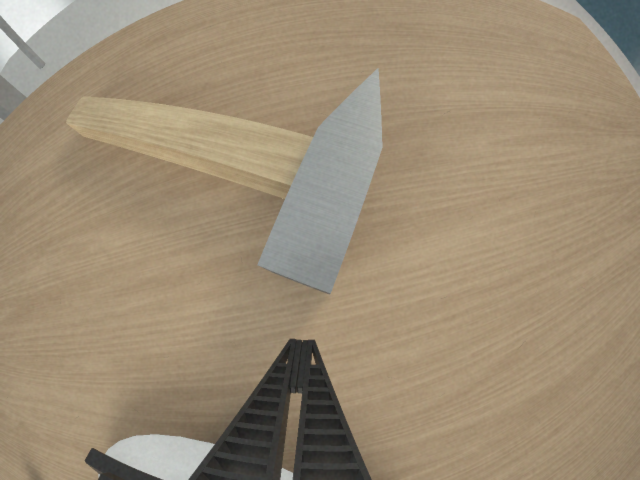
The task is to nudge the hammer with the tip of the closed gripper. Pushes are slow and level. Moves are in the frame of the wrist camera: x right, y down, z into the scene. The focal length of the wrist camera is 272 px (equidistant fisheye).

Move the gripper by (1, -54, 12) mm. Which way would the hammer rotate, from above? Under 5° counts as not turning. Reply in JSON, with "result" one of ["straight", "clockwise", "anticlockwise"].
{"result": "straight"}

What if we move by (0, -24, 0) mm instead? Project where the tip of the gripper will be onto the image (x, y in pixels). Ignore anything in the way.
(301, 289)

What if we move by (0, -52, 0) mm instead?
(301, 218)
